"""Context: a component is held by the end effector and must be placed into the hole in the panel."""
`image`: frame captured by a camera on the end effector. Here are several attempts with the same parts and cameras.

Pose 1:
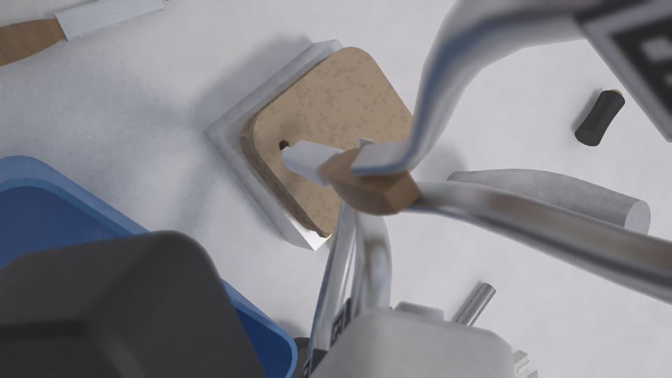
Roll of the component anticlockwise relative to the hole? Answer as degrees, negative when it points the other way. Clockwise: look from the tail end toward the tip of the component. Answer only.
-1

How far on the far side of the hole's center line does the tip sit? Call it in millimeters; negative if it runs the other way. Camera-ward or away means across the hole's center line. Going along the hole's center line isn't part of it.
-5.9

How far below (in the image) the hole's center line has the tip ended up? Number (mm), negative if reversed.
2.9
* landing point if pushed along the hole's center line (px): (273, 154)
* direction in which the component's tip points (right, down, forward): [-0.34, -0.16, 0.93]

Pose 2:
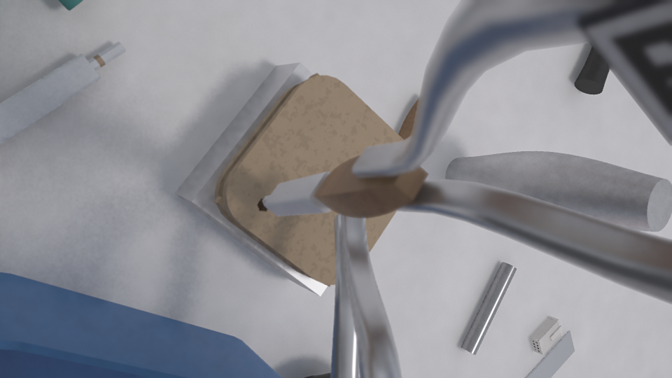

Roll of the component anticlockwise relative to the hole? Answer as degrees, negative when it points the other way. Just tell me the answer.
0

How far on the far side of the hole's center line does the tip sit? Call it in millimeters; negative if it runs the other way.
1.2

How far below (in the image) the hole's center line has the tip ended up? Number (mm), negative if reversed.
-1.6
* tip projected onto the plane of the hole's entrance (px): (267, 201)
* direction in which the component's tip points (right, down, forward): [-0.43, 0.07, 0.90]

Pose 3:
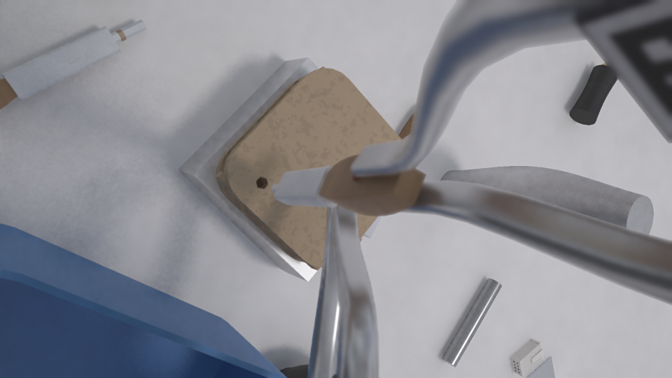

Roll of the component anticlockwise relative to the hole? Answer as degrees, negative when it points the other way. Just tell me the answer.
18

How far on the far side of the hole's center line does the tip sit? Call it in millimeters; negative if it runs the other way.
2.8

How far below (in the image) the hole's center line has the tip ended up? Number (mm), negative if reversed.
2.7
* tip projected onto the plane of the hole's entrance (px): (268, 189)
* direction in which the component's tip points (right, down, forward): [-0.40, 0.01, 0.92]

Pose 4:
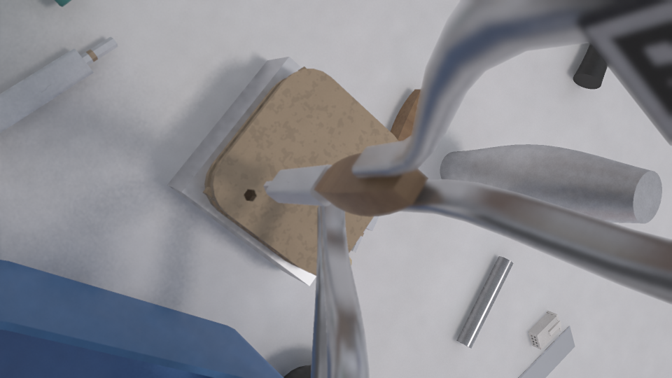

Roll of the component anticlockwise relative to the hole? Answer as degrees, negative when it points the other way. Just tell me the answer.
1

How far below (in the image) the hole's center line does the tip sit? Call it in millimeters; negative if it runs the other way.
-3.6

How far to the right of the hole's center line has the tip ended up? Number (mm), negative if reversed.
5.7
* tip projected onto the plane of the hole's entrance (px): (263, 186)
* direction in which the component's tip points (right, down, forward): [-0.43, 0.00, 0.90]

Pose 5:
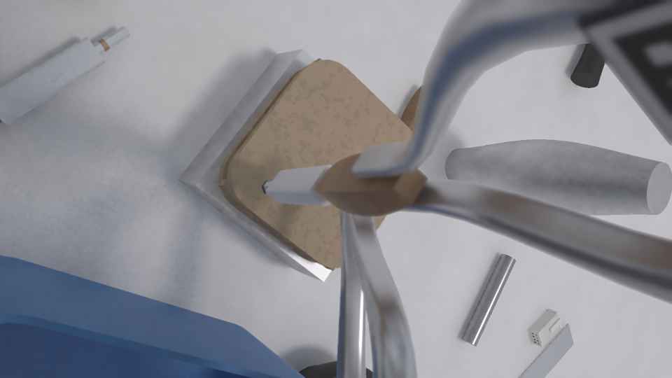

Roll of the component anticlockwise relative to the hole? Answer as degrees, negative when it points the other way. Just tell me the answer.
0

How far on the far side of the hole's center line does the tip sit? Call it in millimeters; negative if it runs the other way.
0.2

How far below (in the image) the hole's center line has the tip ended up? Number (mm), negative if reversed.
-0.3
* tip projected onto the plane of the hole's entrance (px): (268, 187)
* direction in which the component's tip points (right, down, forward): [-0.43, 0.00, 0.90]

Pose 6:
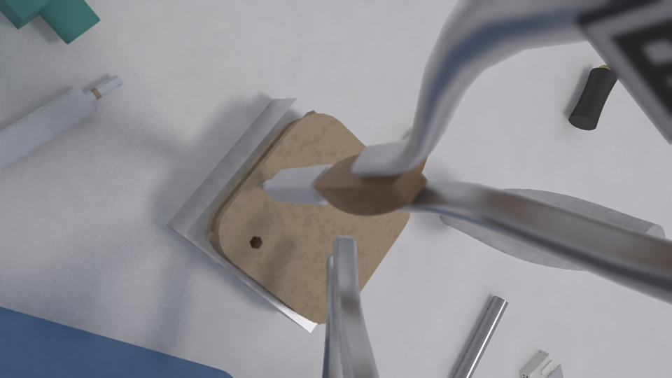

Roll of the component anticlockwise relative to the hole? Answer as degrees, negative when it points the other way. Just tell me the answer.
-5

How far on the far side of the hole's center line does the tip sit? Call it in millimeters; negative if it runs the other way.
1.3

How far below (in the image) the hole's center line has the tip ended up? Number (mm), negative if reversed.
-23.1
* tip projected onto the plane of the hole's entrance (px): (267, 185)
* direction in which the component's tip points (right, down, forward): [-0.43, 0.00, 0.90]

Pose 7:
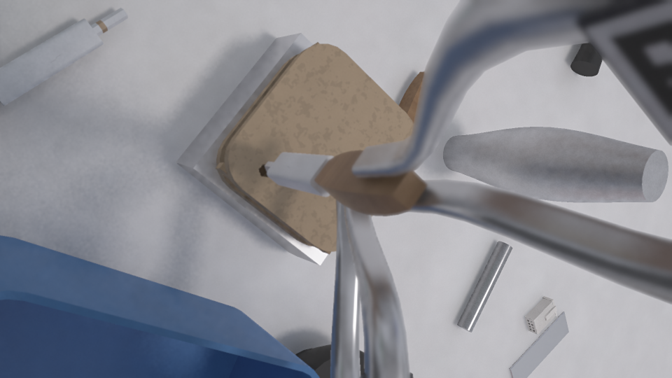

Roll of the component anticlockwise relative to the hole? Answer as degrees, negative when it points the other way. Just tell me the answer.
0

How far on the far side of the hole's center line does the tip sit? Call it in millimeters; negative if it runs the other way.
1.4

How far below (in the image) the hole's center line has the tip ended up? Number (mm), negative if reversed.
-1.6
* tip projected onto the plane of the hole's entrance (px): (268, 166)
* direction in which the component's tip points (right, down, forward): [-0.42, -0.09, 0.90]

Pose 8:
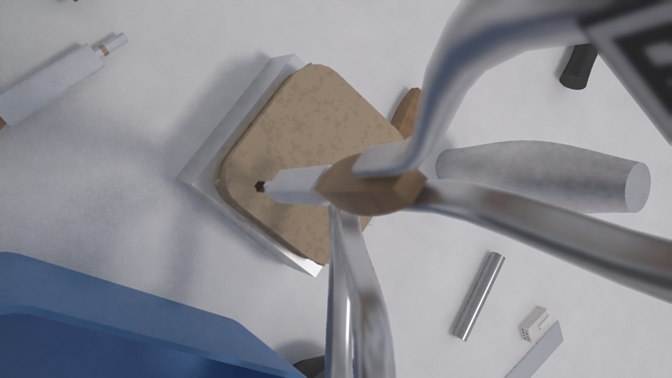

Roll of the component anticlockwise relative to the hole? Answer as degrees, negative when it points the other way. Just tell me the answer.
0

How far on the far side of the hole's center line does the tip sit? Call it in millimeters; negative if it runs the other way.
0.0

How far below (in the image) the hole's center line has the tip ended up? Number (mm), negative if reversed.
0.0
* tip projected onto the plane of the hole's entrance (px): (260, 186)
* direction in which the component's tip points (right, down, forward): [-0.43, 0.00, 0.90]
